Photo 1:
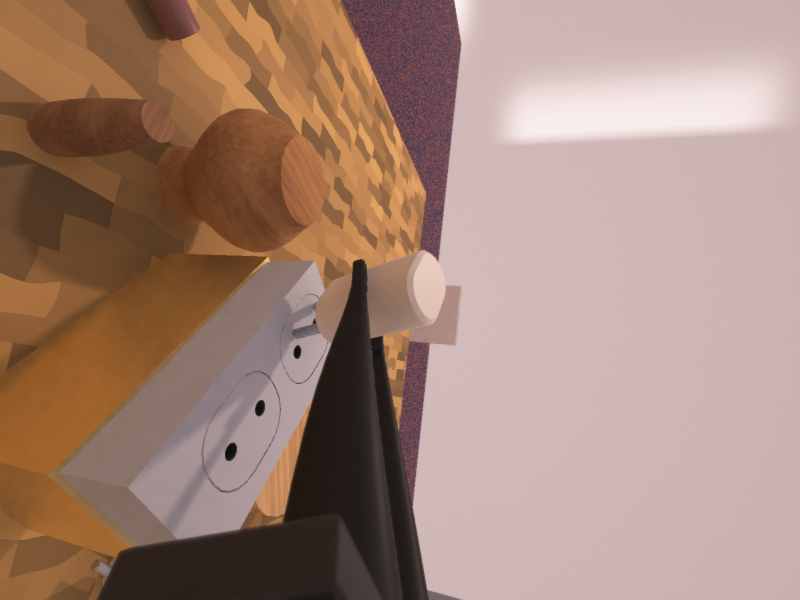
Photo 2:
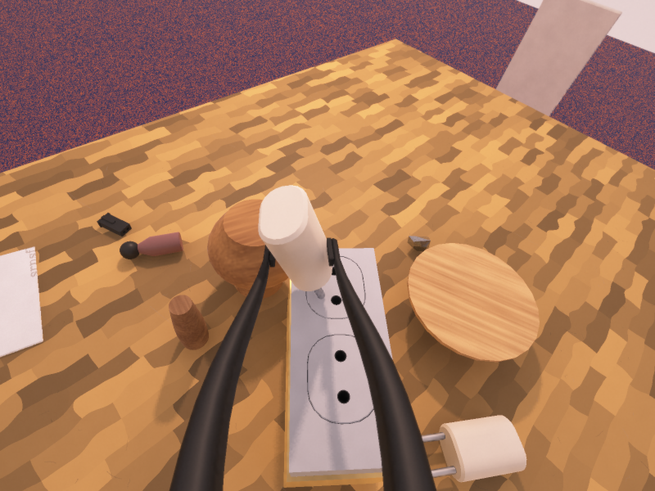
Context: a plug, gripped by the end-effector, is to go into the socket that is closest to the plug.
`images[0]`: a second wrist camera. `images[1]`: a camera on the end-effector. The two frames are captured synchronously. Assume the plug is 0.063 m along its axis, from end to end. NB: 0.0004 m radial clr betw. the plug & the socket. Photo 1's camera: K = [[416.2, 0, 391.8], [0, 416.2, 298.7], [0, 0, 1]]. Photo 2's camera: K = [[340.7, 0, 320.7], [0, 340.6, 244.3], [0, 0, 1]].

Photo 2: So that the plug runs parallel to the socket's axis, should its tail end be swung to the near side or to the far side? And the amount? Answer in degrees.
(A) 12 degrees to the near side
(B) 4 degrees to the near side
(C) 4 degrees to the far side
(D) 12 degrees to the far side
C
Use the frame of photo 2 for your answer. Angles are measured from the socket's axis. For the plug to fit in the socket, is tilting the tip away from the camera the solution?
No
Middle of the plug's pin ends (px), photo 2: (320, 280)
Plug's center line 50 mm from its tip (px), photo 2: (291, 229)
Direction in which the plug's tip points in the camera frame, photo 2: [0.26, 0.55, 0.79]
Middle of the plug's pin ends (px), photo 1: (305, 320)
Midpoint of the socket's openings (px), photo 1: (307, 337)
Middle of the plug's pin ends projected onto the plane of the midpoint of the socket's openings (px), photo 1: (303, 320)
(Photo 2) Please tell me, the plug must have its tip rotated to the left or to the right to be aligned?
To the left.
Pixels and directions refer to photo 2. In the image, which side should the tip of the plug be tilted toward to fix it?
Left
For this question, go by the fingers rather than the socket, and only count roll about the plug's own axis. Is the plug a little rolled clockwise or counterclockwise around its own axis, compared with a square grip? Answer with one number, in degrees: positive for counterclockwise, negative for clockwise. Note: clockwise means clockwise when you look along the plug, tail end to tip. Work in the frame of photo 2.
0
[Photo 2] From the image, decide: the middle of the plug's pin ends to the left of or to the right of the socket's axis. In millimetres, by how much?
Left, 8.3 mm
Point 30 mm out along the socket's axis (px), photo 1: (368, 340)
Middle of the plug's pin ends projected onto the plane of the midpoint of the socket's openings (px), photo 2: (320, 281)
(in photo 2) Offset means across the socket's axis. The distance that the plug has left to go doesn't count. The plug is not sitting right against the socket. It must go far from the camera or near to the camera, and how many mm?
Near to the camera, by 1.3 mm.
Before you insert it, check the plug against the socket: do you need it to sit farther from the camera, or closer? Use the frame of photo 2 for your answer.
Closer
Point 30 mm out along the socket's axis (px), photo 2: (339, 254)
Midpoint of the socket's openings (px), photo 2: (335, 285)
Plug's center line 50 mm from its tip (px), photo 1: (400, 293)
